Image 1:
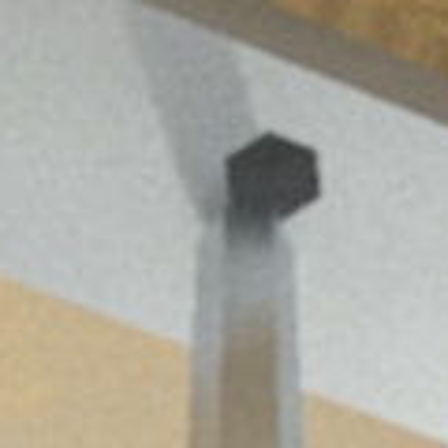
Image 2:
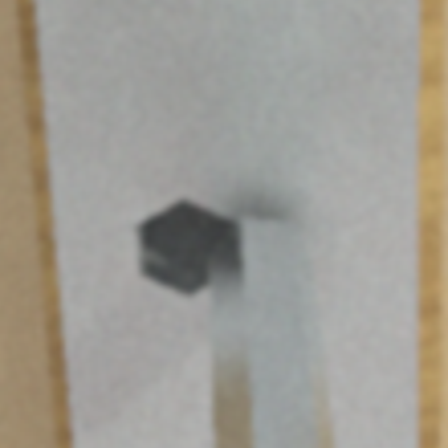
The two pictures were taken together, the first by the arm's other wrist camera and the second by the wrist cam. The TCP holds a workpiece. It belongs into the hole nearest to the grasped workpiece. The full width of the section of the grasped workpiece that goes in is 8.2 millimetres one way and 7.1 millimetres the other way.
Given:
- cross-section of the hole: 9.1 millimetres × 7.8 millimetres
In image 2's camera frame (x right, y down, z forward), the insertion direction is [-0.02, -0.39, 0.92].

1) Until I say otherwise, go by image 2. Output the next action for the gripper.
Roll the workpiece 20° clockwise, as seen from its back end. Shift the workpiece 5.8 mm to the left. Then slide it straight in.
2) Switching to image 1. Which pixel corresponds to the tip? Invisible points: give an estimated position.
(245, 242)
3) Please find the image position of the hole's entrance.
(273, 177)
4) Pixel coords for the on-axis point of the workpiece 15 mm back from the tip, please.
(245, 350)
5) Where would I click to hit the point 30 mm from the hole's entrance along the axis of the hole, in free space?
(286, 395)
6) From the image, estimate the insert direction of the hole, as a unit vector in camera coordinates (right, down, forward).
[-0.02, -0.39, 0.92]
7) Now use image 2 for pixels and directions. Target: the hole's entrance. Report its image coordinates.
(186, 248)
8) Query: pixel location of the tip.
(260, 256)
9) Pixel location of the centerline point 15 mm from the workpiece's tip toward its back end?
(269, 370)
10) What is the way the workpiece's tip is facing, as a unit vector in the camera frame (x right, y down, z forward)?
[-0.05, -0.39, 0.92]
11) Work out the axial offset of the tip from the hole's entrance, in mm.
1.6 mm
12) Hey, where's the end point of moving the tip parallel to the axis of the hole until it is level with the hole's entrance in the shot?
(260, 245)
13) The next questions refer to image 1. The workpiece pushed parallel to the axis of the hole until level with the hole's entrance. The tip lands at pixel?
(245, 233)
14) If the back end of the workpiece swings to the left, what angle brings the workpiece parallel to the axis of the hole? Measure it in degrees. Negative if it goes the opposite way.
-1
